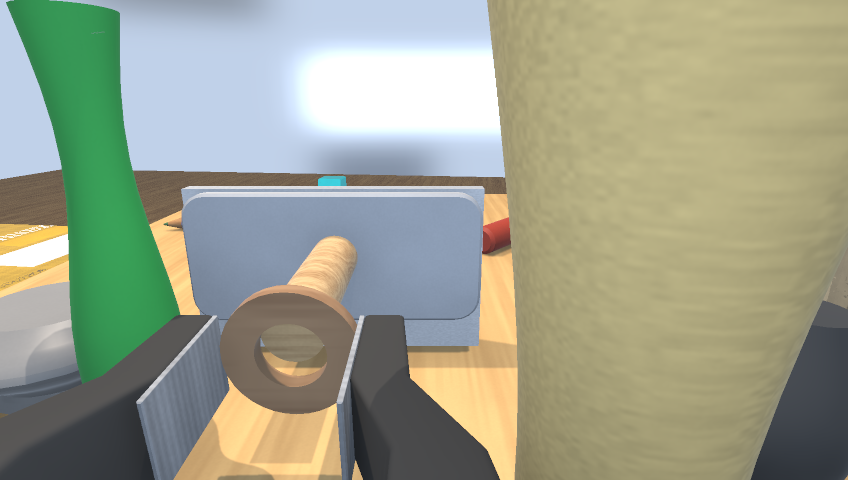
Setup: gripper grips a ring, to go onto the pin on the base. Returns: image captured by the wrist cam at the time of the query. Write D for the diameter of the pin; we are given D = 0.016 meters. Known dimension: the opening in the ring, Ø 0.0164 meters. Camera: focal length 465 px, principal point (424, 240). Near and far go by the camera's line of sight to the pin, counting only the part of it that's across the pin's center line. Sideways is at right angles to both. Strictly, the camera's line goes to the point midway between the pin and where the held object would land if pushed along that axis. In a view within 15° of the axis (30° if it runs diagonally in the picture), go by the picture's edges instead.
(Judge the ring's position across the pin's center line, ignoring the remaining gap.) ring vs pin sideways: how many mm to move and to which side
2.0 mm, left

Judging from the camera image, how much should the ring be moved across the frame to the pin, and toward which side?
2.0 mm toward the left

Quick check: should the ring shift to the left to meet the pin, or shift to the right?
It should shift to the left.

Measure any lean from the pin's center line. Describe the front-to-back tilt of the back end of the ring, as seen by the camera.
Leaning away from the camera

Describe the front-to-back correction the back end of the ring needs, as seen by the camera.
Leaning toward the camera
